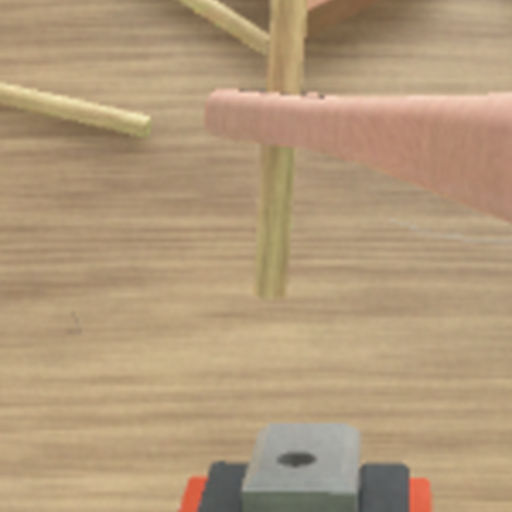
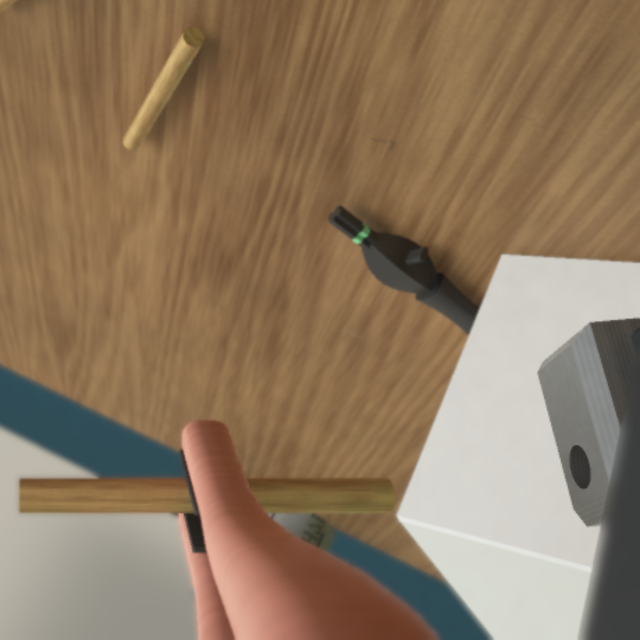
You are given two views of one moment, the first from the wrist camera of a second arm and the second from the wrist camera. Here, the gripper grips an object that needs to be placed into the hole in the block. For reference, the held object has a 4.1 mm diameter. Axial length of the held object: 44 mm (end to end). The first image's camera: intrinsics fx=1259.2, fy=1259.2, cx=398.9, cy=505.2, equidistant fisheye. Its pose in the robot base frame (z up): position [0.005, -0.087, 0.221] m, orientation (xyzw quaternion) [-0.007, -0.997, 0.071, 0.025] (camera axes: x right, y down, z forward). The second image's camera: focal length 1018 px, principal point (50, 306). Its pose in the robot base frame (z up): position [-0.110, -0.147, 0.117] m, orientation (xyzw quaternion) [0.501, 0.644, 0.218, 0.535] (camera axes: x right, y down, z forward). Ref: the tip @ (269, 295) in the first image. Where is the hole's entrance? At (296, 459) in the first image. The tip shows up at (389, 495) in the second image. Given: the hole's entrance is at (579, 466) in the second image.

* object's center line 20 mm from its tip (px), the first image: (280, 130)
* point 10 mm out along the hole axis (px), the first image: (295, 384)
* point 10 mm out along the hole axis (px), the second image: (493, 474)
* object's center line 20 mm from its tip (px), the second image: (222, 495)
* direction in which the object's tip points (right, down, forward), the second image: [1.00, 0.00, 0.00]
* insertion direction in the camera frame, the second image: [0.99, -0.09, -0.04]
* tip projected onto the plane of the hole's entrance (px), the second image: (572, 479)
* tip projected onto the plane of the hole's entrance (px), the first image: (273, 461)

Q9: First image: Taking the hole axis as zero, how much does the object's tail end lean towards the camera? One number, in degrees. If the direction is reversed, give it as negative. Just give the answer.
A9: -4

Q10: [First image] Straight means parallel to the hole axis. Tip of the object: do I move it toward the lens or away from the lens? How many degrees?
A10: Away from the lens, 4°

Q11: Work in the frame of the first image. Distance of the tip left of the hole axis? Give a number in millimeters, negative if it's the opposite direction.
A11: 2.9

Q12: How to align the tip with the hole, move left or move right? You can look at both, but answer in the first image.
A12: right

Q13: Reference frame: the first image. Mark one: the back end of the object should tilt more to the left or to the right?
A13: left

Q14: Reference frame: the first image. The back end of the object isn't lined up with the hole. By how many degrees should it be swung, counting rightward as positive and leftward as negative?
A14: -4°

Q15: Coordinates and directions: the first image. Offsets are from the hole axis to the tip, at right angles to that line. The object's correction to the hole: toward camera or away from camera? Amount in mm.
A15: Away from camera, 0.7 mm.

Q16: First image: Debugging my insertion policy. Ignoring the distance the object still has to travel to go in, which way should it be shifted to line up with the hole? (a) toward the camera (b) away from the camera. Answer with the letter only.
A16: b
